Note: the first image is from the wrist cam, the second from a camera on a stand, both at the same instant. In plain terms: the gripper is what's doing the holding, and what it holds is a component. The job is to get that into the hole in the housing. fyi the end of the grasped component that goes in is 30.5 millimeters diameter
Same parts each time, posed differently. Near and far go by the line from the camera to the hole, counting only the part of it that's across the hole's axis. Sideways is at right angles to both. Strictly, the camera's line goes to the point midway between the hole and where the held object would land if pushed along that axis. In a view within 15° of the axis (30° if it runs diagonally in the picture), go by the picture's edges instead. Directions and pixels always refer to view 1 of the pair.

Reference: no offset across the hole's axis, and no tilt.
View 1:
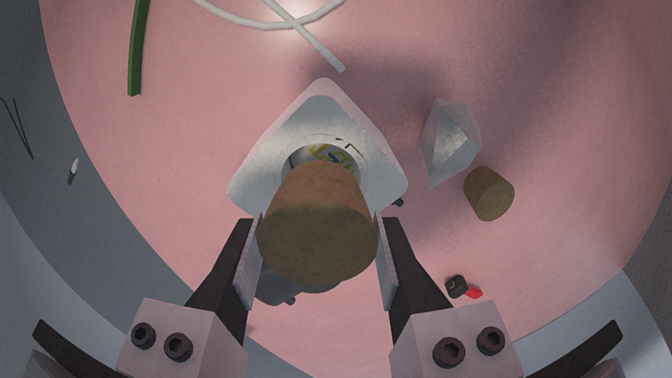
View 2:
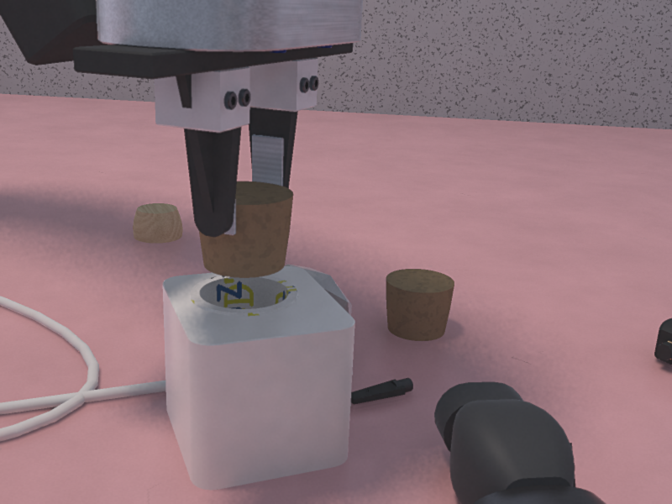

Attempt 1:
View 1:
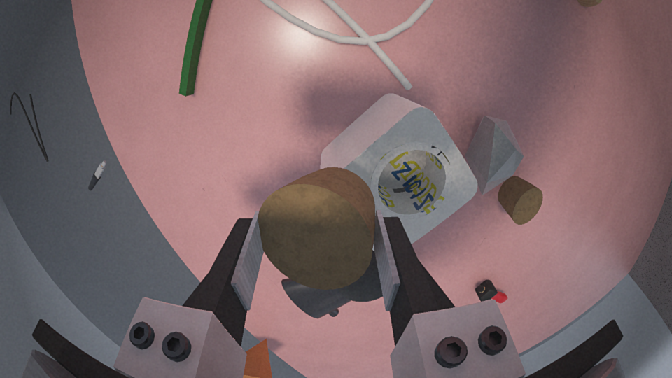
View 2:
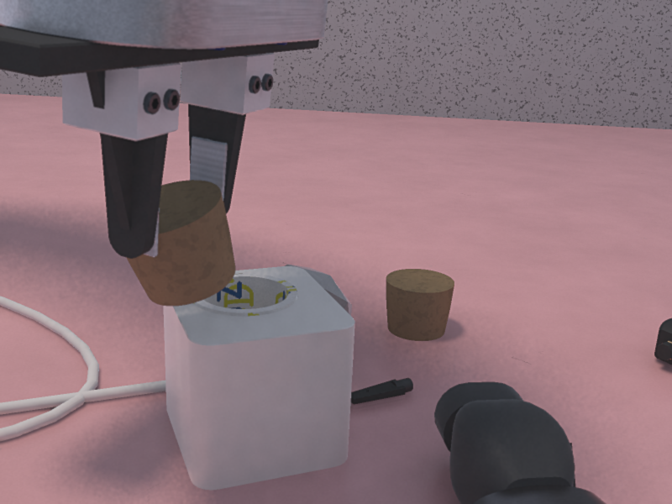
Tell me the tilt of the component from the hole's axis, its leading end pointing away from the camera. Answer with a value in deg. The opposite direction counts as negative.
13.7

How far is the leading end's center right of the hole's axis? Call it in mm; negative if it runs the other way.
-30.6

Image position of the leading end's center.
[335, 205]

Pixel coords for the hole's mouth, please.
[413, 184]

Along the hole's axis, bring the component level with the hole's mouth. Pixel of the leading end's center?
[334, 184]

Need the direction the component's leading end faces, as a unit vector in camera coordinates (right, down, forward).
[0.26, -0.33, 0.91]

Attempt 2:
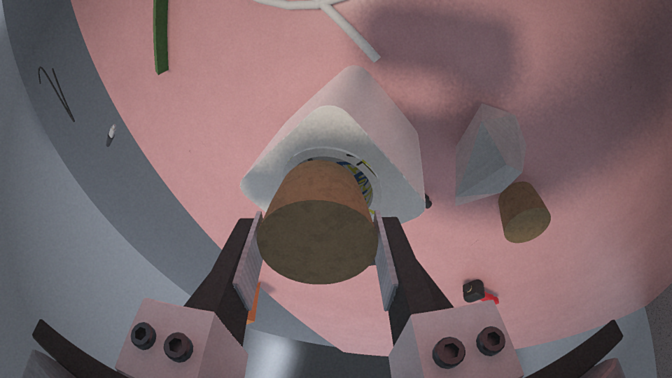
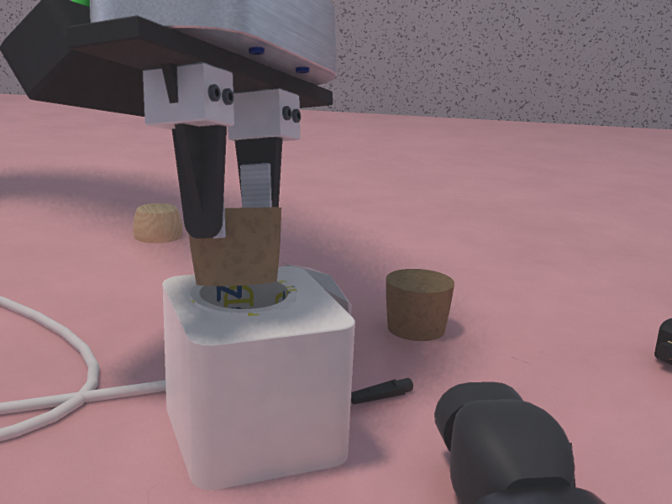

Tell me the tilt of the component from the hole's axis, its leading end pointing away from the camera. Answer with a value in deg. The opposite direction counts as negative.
13.6

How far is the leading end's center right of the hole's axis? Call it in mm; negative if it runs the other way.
-3.0

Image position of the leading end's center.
[319, 195]

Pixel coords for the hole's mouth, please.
[330, 191]

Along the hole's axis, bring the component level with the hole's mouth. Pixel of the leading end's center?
[322, 188]

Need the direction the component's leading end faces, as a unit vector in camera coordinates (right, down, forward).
[-0.03, -0.54, 0.84]

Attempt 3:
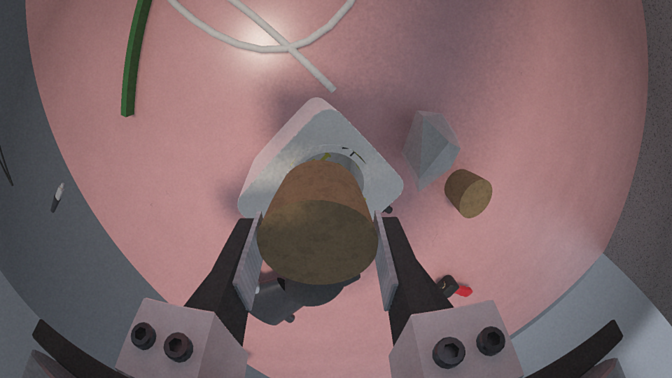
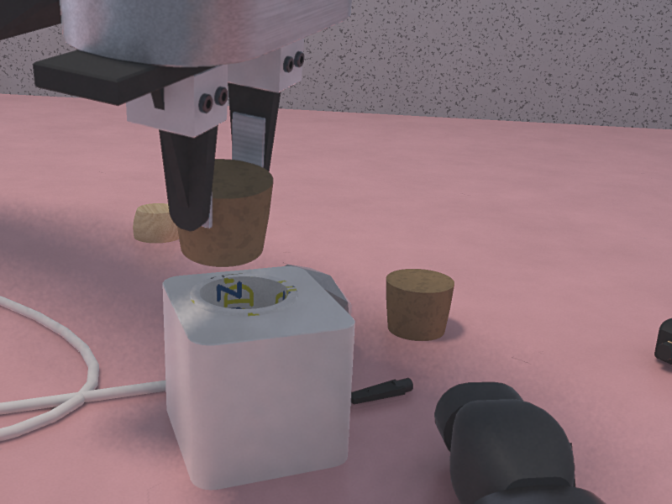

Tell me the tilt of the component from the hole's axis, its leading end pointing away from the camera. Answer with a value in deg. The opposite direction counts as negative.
-4.0

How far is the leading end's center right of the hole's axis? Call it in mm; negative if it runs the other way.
-4.1

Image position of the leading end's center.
[319, 195]

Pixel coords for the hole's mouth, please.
[328, 187]

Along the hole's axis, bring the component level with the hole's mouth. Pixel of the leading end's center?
[315, 176]

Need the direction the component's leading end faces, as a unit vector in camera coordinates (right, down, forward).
[-0.03, -0.54, 0.84]

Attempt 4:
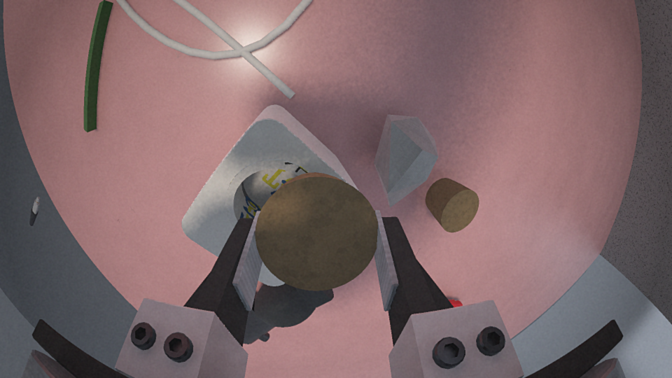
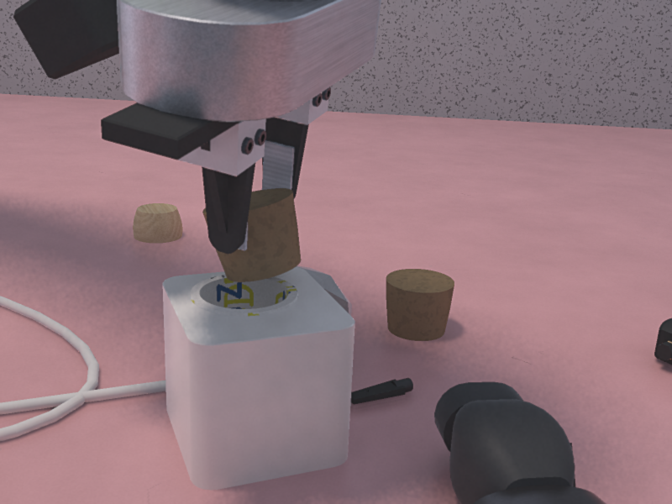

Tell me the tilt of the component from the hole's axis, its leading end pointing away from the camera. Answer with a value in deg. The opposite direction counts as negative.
13.4

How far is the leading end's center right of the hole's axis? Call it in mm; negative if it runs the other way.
14.2

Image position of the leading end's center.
[313, 210]

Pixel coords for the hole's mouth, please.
[274, 208]

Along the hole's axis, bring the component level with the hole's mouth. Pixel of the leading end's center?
[312, 204]

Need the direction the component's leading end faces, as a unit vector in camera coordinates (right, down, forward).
[-0.13, -0.20, 0.97]

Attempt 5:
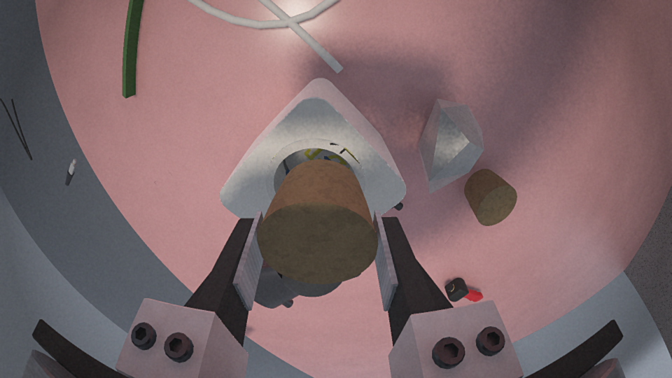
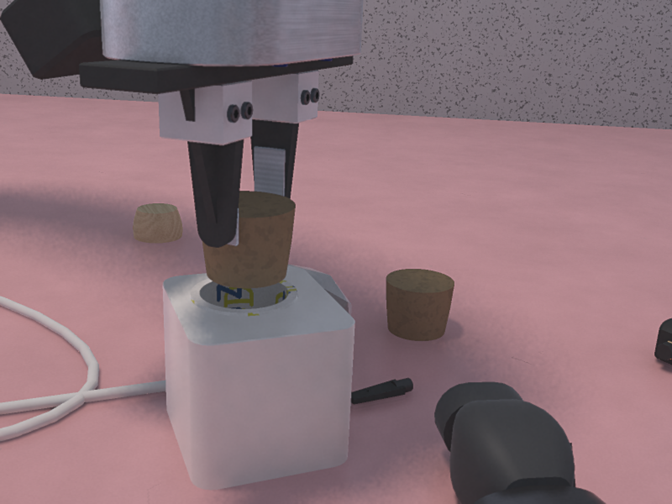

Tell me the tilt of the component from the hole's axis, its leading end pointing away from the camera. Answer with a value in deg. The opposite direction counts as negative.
-1.1

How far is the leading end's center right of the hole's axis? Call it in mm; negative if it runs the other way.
2.4

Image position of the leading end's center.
[321, 195]

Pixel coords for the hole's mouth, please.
[314, 186]

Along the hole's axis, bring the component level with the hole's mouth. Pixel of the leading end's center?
[321, 185]

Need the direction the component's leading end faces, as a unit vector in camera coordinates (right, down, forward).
[0.00, -0.56, 0.83]
